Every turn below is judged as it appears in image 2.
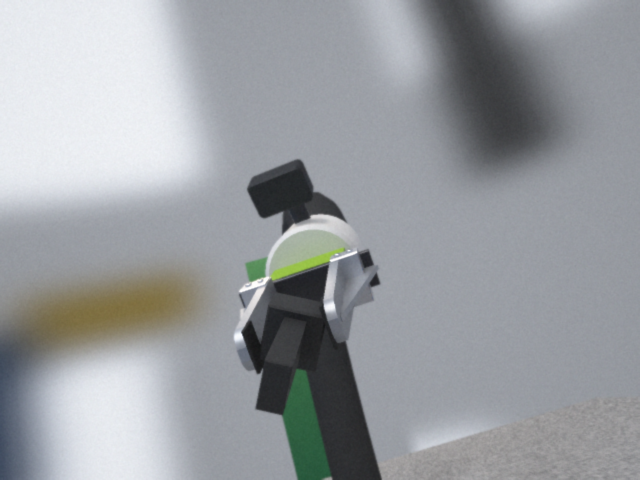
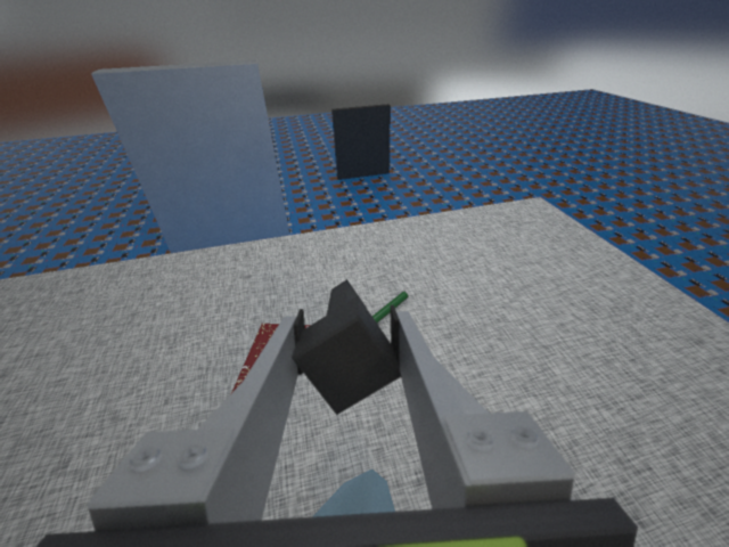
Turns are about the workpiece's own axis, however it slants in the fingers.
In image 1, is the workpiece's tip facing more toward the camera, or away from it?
toward

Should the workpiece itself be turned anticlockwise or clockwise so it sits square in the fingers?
clockwise

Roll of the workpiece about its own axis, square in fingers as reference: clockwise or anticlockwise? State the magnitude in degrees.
anticlockwise, 31°
